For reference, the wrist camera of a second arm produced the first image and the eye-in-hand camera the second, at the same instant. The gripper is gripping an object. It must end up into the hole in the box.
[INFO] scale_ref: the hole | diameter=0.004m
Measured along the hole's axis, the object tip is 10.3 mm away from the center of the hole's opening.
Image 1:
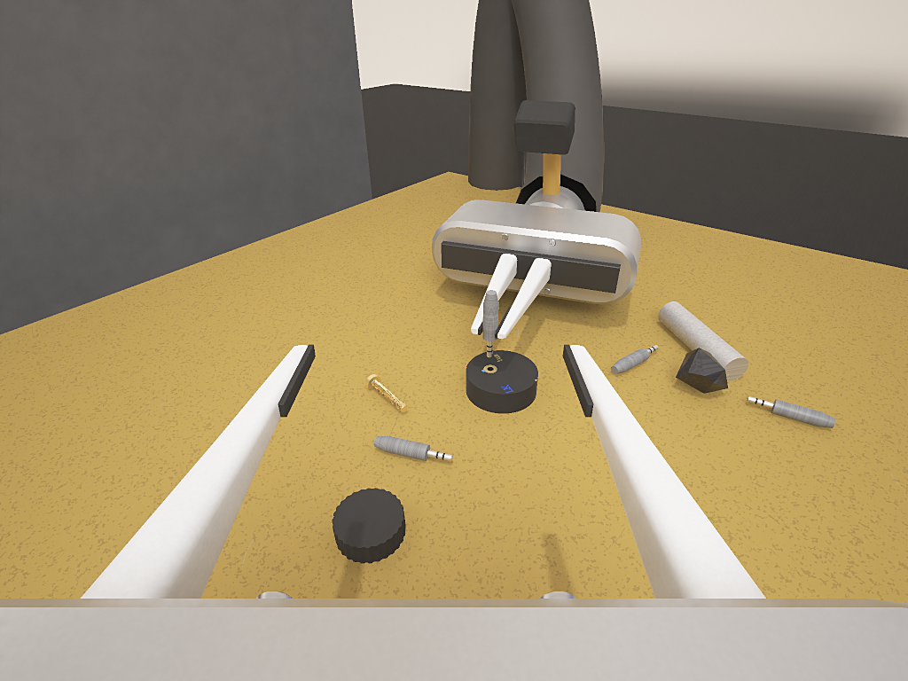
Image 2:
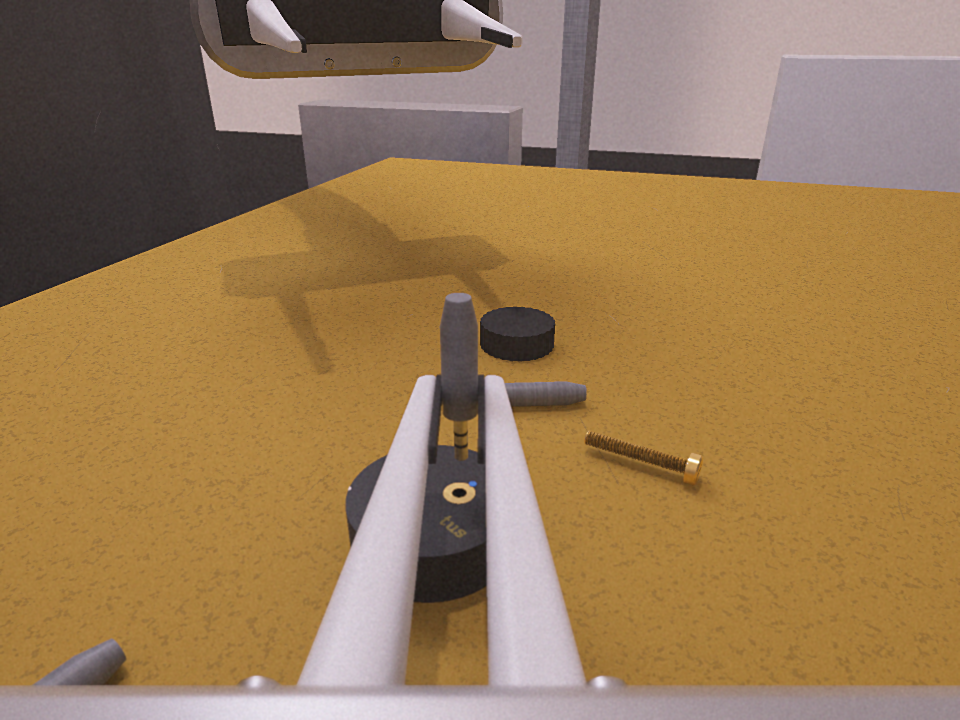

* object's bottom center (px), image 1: (489, 356)
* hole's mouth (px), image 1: (490, 369)
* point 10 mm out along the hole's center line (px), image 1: (490, 355)
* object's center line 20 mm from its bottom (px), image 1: (490, 328)
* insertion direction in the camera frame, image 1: [0.01, 0.83, 0.56]
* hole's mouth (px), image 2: (459, 492)
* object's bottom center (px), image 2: (461, 458)
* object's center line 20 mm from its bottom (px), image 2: (460, 390)
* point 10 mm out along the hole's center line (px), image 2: (458, 462)
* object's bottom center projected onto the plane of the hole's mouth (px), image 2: (461, 490)
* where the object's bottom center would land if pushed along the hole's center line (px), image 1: (488, 369)
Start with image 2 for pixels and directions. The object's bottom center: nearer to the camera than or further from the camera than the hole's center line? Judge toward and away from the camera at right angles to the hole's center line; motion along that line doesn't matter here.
further
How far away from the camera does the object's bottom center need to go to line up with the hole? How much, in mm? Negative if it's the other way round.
-1
